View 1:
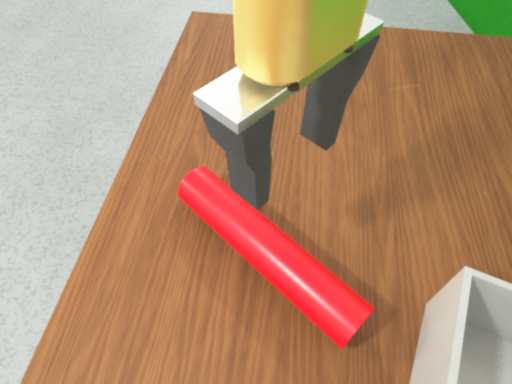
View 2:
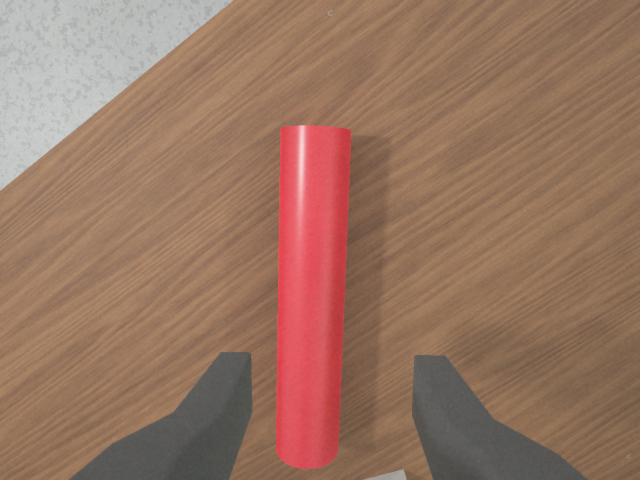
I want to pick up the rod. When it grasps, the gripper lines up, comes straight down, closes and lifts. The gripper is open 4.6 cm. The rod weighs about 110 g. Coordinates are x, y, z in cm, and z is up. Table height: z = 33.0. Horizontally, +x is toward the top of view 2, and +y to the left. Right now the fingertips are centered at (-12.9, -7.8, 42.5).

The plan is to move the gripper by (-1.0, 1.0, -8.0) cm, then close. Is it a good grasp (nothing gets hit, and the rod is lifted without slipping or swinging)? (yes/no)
yes
